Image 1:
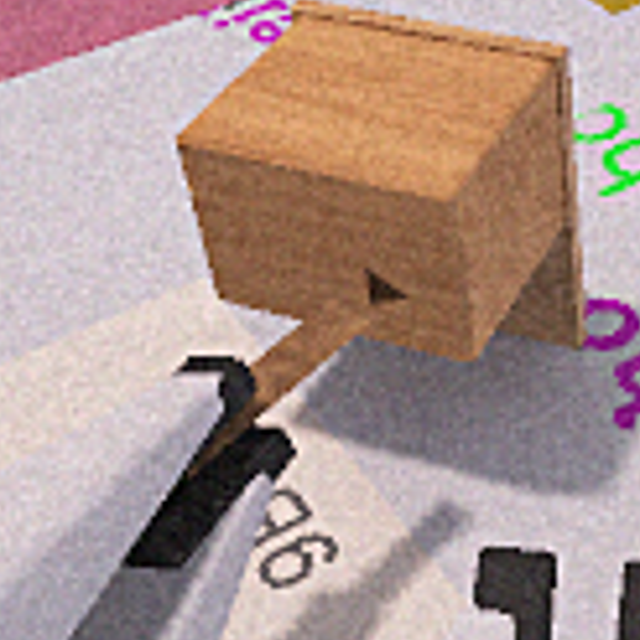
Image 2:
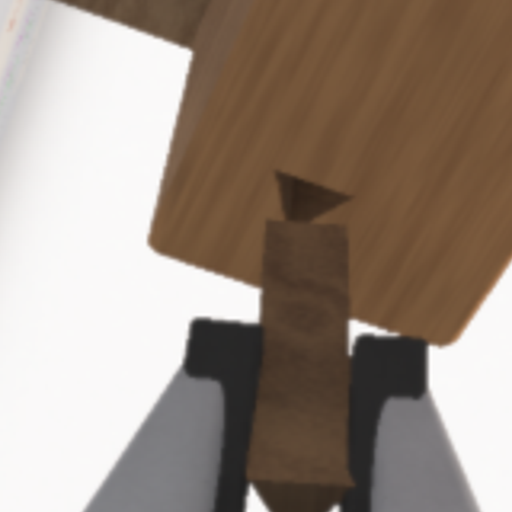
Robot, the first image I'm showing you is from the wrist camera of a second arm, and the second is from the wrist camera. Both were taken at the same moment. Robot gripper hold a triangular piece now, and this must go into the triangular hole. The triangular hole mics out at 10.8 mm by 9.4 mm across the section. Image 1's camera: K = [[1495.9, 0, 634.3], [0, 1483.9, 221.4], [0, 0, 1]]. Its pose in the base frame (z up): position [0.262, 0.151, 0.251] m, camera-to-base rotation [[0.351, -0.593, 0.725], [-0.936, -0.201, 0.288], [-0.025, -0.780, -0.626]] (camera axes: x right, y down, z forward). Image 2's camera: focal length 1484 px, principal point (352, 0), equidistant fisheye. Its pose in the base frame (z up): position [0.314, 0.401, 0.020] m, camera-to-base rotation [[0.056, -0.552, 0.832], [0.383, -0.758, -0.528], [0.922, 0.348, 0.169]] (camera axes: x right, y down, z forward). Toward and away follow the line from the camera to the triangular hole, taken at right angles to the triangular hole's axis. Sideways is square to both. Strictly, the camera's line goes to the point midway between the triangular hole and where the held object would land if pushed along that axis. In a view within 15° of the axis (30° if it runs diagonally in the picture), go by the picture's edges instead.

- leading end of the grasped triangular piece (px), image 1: (351, 318)
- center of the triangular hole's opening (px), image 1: (382, 291)
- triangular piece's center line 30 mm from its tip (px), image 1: (239, 413)
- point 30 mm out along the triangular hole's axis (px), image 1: (305, 391)
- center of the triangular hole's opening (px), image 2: (304, 200)
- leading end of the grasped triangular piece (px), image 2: (304, 243)
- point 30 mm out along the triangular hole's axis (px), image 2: (283, 378)
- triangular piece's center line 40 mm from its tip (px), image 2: (299, 443)
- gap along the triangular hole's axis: 9 mm
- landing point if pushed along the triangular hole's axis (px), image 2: (310, 191)
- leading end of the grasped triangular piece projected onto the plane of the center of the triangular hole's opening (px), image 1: (374, 288)
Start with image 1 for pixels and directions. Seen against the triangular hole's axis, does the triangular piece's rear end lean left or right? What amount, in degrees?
left, 11 deg
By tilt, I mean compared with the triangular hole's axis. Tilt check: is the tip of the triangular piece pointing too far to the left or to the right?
right
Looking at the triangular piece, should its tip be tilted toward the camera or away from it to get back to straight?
away
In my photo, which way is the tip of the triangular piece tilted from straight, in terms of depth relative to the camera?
Toward the camera
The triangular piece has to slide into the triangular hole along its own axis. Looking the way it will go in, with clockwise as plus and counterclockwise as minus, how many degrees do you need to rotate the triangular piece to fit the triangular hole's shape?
+18°
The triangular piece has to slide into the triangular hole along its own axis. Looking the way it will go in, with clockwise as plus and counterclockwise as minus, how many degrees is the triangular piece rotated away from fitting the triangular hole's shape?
-18°
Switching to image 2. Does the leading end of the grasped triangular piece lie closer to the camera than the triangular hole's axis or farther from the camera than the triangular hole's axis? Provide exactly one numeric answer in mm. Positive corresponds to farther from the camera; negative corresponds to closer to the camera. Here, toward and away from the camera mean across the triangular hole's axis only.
-2
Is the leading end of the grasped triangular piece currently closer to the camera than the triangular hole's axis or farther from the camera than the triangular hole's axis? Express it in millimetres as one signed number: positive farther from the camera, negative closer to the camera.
-2
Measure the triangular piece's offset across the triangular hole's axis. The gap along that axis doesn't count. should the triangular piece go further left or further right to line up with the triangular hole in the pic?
further left
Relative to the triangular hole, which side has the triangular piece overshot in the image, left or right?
Right
